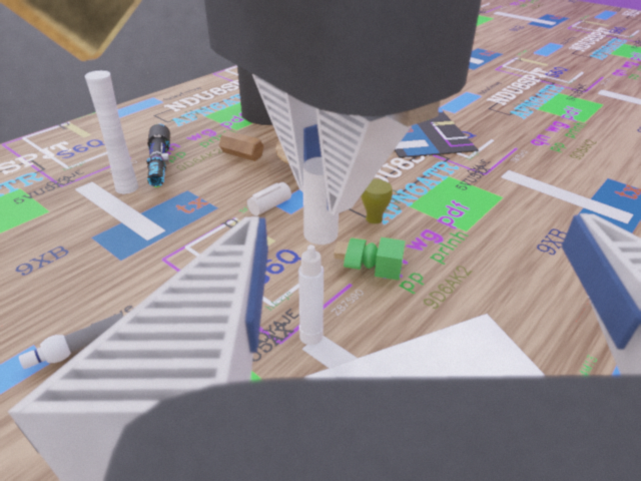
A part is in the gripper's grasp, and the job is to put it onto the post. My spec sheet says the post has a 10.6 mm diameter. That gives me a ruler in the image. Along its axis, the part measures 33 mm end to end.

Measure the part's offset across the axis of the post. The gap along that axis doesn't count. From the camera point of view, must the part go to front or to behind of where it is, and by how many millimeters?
To behind, 26.7 mm

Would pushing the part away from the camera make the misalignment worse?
No

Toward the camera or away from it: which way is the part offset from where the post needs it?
Toward

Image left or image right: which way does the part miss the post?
Image right
